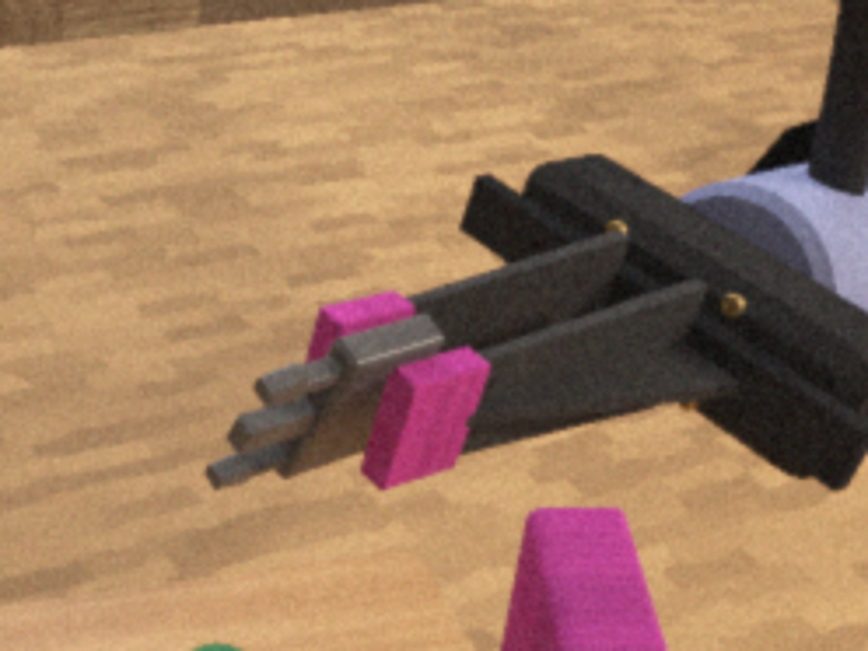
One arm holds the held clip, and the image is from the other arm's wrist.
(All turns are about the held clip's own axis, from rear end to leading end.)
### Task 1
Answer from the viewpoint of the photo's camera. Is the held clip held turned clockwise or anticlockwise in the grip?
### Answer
clockwise

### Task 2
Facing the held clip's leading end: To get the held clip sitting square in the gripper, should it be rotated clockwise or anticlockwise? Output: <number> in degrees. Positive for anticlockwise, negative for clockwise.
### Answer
18

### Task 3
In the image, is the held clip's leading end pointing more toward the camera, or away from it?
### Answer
toward

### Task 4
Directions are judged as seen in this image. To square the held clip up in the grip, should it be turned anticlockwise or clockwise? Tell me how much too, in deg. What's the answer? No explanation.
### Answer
anticlockwise, 18°

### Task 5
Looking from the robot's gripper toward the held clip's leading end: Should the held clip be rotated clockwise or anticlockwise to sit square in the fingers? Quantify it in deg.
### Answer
clockwise, 18°
